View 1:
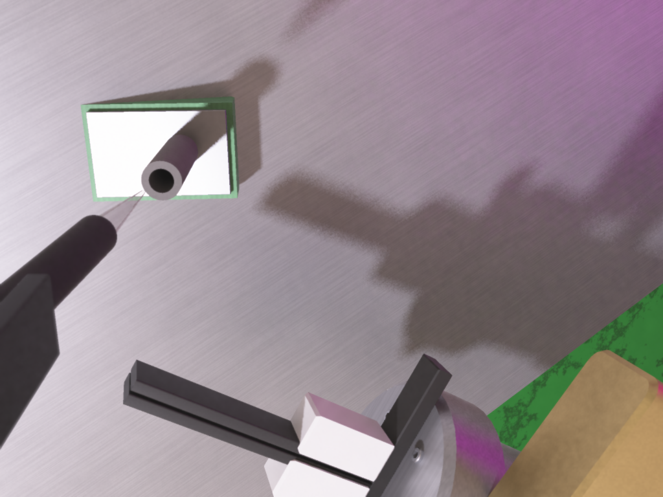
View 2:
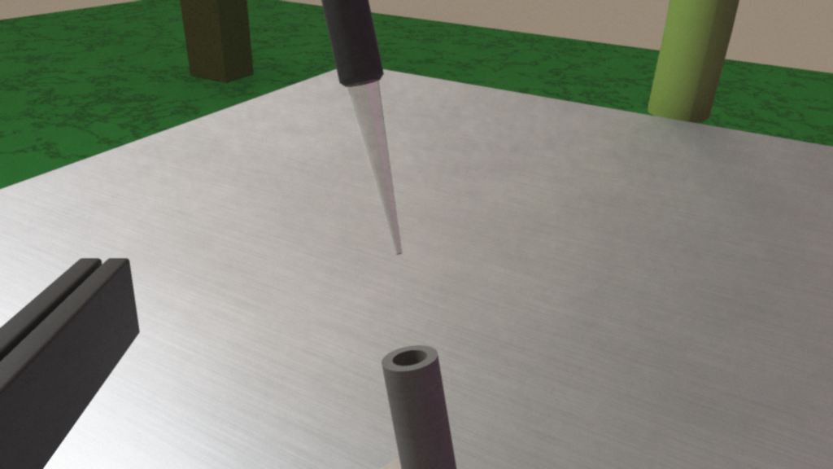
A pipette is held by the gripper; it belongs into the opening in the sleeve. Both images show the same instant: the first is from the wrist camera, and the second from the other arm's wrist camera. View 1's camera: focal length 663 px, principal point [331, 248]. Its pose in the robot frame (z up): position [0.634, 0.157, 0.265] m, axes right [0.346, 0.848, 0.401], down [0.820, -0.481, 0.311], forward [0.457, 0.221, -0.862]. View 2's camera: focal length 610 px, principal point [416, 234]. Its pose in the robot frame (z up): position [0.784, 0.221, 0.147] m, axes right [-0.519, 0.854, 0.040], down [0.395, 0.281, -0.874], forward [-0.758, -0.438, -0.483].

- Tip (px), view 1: [142, 192]
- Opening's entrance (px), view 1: [161, 180]
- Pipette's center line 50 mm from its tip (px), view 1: [76, 253]
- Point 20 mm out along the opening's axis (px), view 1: [150, 198]
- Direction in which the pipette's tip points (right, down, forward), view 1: [0.01, -0.33, 0.94]
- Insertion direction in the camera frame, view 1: [-0.08, -0.34, 0.94]
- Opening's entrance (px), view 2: [409, 357]
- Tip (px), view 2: [399, 253]
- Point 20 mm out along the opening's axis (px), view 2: [394, 272]
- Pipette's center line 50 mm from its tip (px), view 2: [349, 19]
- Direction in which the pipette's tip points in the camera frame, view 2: [0.20, 0.97, 0.15]
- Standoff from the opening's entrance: 23.4 mm
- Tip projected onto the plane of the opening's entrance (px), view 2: [416, 352]
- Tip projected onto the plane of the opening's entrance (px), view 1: [156, 172]
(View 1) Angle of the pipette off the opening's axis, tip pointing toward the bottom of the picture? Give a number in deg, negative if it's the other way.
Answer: 0.4
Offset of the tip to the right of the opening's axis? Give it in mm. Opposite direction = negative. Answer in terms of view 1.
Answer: -1.2
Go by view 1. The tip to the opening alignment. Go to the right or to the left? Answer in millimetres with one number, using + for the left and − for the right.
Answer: -1.2
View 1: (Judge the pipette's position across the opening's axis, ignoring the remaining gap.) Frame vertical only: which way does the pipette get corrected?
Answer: Toward the bottom
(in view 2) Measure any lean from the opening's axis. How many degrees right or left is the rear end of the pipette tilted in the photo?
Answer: 2.2° left.
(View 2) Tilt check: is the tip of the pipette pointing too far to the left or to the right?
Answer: right
